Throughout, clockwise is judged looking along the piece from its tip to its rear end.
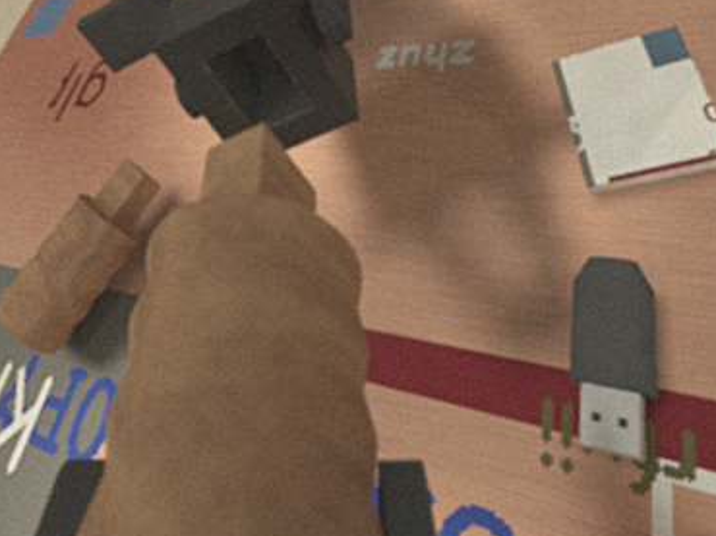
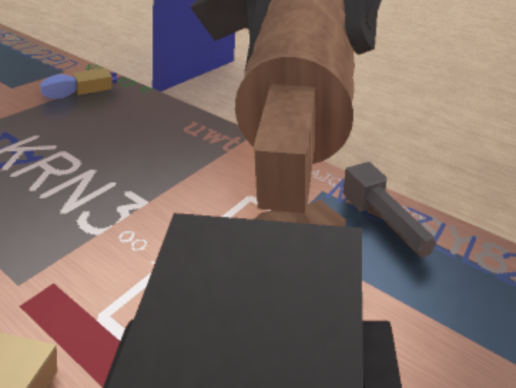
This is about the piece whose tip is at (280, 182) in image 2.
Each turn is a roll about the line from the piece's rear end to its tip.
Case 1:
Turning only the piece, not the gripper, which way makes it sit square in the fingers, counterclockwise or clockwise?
counterclockwise
